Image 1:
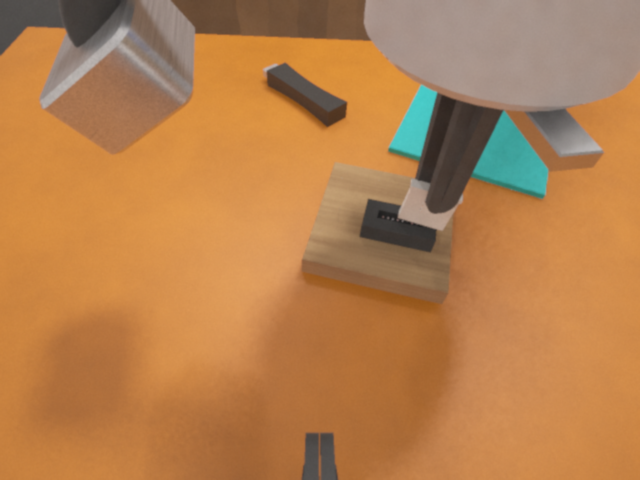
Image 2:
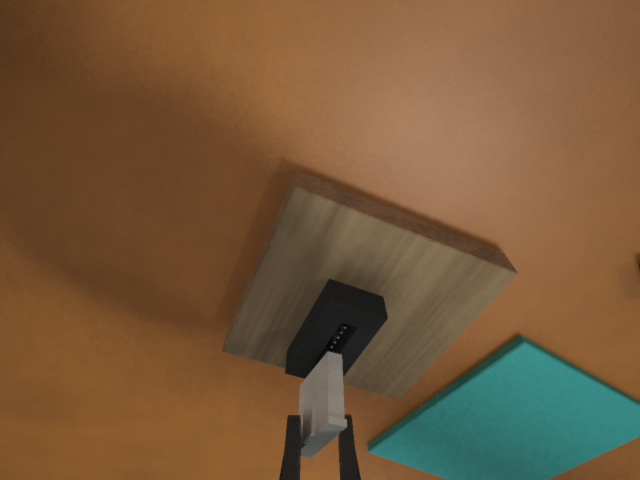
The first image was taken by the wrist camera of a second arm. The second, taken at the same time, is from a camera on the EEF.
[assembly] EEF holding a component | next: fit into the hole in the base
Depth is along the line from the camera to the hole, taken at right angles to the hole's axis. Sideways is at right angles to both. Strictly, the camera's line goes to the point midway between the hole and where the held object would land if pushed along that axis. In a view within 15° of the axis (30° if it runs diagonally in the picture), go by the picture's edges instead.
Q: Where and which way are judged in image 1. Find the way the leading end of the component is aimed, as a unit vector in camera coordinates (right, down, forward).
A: [-0.15, 0.61, 0.78]

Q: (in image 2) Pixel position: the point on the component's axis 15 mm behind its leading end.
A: x=319, y=415

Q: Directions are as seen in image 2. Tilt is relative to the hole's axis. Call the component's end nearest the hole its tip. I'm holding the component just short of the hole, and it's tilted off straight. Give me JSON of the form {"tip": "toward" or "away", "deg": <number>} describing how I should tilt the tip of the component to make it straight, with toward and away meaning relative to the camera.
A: {"tip": "away", "deg": 6}

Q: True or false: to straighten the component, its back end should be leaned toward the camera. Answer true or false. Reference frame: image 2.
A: true

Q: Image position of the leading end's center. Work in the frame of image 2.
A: x=319, y=370

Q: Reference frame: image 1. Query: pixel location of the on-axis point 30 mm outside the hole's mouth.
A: x=413, y=175

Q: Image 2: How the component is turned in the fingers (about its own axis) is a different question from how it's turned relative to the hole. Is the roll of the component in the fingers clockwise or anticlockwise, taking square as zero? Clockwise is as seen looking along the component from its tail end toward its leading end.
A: clockwise

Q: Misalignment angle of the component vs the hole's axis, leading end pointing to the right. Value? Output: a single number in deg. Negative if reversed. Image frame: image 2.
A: +1

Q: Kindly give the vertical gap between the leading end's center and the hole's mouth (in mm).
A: 1.7

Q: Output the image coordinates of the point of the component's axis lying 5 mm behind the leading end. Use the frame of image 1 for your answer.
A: x=423, y=214

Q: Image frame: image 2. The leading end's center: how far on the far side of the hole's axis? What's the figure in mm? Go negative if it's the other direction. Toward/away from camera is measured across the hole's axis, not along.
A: +8.6

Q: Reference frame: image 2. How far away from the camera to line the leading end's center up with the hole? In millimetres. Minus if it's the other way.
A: -8.6

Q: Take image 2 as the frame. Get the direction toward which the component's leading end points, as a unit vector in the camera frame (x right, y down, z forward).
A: [0.01, -0.65, 0.76]

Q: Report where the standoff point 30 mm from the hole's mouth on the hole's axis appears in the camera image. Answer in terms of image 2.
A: x=337, y=442

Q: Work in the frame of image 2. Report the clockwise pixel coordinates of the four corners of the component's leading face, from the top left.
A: x=327, y=350, x=342, y=354, x=313, y=387, x=300, y=384

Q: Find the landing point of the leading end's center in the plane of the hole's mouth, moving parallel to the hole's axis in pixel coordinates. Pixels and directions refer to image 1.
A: x=419, y=223

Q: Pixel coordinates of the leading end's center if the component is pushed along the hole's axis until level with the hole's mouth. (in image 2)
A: x=319, y=365

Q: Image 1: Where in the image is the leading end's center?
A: x=420, y=221

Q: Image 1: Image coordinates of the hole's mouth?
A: x=400, y=218

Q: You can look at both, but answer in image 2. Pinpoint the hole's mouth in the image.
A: x=333, y=348

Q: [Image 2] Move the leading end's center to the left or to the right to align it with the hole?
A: right

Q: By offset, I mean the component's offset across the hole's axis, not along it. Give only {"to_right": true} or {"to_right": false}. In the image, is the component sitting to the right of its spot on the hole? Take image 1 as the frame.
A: {"to_right": true}

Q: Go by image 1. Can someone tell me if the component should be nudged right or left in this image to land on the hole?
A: It should be nudged left.
